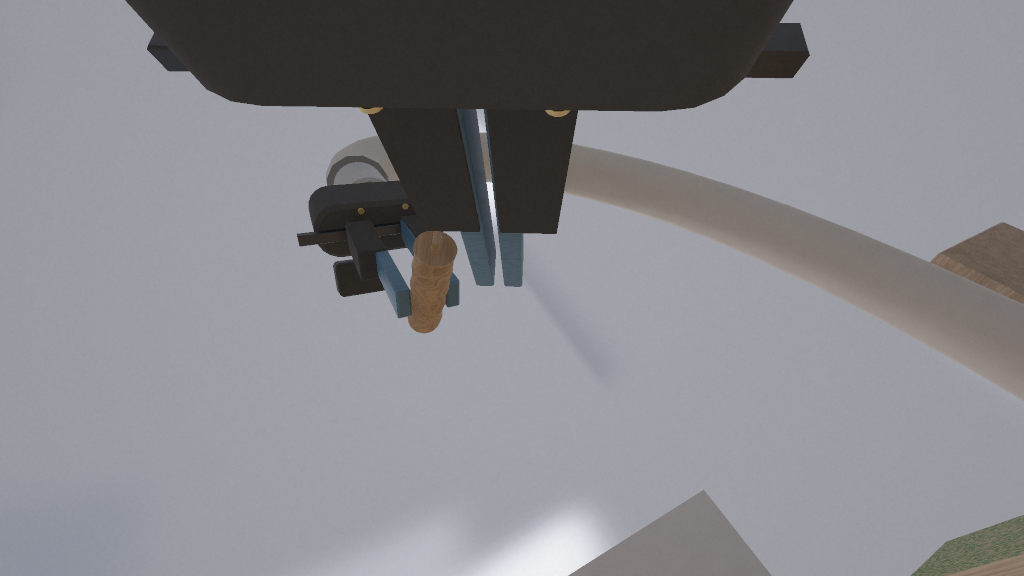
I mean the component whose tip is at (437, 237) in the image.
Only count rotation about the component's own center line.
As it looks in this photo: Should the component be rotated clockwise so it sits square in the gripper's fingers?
No
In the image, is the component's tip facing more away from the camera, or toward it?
Toward
